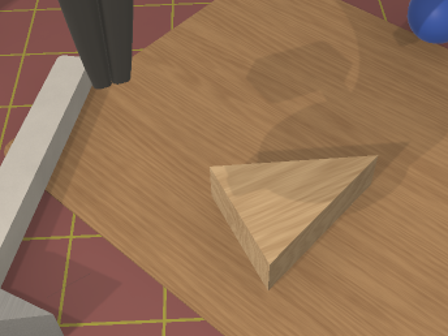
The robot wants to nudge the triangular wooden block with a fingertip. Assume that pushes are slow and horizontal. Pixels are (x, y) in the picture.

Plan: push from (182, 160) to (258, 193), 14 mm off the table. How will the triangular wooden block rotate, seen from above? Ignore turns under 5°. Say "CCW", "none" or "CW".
CCW
